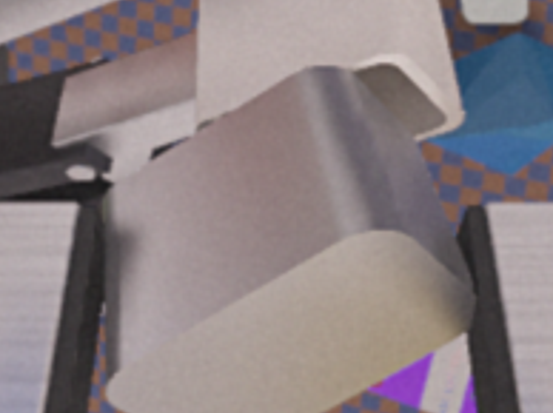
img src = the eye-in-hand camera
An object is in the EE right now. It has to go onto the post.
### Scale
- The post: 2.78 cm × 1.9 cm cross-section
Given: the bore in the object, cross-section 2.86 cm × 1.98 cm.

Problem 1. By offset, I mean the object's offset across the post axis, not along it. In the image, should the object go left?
No
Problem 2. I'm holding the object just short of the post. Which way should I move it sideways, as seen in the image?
Right.
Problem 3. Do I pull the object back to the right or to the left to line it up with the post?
right
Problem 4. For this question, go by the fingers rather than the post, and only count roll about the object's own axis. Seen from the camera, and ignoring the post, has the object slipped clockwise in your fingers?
No
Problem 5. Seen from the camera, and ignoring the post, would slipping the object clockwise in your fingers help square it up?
Yes
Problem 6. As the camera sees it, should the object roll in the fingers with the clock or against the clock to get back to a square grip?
with the clock
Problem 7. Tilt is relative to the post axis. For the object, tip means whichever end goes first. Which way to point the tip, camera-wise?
Toward the camera.
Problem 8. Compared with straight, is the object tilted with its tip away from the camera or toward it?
It's tilted with its tip away from the camera.
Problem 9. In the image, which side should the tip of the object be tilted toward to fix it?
Right
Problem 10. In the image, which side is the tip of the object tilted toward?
Left
